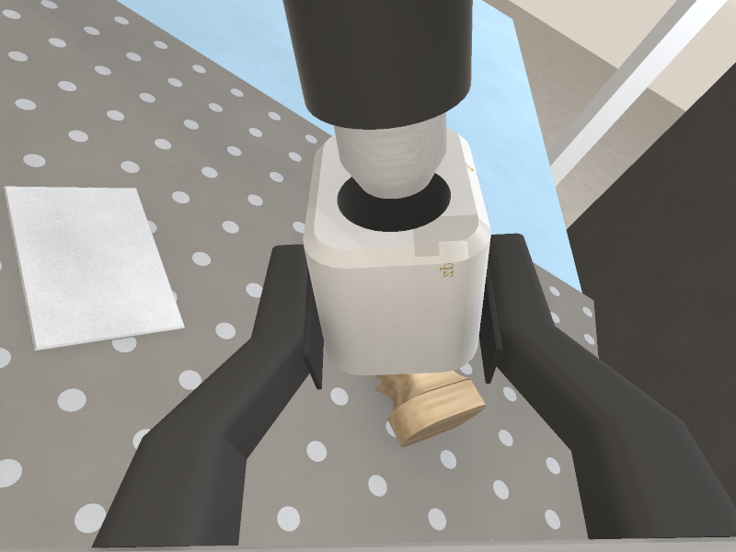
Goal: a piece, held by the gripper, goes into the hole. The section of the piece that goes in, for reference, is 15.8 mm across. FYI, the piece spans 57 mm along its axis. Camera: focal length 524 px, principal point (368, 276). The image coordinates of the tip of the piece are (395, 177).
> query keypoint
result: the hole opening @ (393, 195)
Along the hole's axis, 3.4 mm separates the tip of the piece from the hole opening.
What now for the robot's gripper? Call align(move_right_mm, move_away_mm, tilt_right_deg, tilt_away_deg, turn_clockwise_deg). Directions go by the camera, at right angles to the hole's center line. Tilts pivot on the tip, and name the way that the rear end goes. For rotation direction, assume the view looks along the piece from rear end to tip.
align(-0.4, 0.1, 3, 0, 0)
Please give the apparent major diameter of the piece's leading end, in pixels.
72 px
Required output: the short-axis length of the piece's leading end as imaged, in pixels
40 px
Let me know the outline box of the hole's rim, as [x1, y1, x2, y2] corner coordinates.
[337, 163, 450, 231]
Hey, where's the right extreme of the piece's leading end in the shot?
(431, 173)
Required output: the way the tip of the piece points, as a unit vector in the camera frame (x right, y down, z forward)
[0.12, 0.71, 0.69]
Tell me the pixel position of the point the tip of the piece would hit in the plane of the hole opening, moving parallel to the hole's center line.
(396, 195)
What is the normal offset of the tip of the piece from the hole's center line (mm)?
0.4 mm
